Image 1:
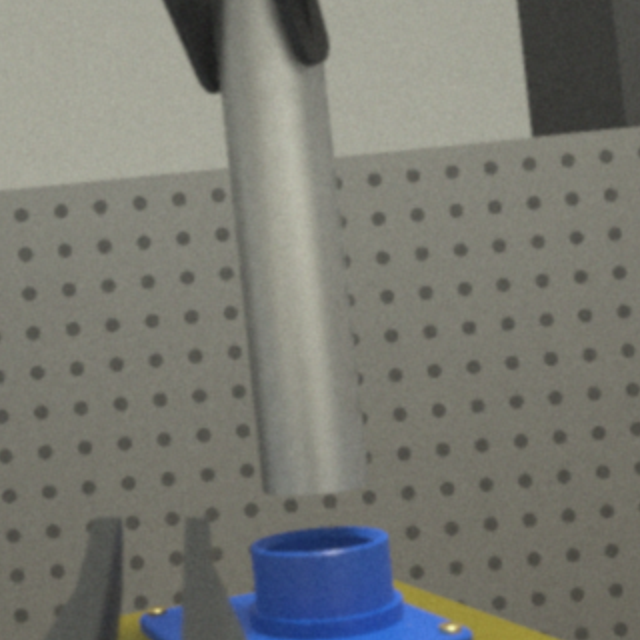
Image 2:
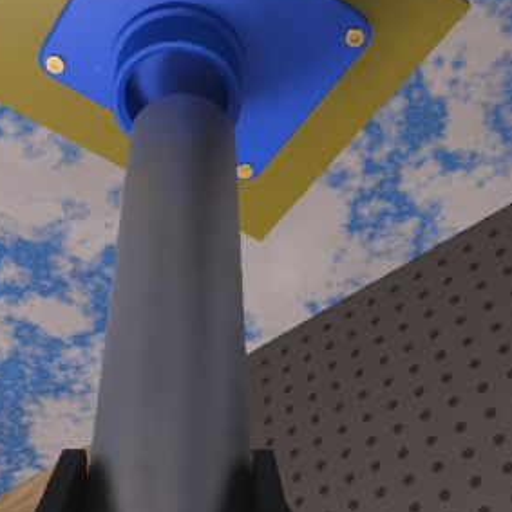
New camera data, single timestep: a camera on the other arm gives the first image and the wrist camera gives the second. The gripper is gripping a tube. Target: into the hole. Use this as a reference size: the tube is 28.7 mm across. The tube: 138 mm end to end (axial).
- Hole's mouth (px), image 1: (318, 539)
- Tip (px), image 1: (315, 486)
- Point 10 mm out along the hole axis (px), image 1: (314, 501)
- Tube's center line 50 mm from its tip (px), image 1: (296, 302)
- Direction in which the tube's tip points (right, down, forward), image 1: [0.10, 0.99, -0.02]
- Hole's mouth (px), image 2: (176, 102)
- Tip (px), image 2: (182, 141)
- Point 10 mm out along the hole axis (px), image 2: (175, 121)
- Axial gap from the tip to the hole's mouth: 13.4 mm
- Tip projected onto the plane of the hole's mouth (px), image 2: (183, 115)
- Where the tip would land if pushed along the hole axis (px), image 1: (320, 536)

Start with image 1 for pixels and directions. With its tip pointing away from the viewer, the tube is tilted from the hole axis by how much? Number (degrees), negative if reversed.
0

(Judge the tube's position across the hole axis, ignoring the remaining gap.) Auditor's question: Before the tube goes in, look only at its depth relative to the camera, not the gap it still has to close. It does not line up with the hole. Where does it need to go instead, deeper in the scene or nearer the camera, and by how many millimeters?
Nearer the camera, 4.5 mm

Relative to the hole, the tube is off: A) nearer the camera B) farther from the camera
B

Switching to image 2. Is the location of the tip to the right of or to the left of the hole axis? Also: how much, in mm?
Right, 2.2 mm

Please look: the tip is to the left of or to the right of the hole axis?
Right
